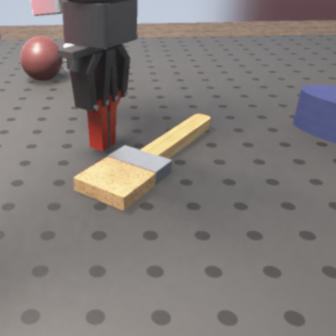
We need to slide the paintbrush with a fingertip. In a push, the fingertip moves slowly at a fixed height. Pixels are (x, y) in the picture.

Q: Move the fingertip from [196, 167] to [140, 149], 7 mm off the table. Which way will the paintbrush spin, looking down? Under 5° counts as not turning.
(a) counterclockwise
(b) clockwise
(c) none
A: a
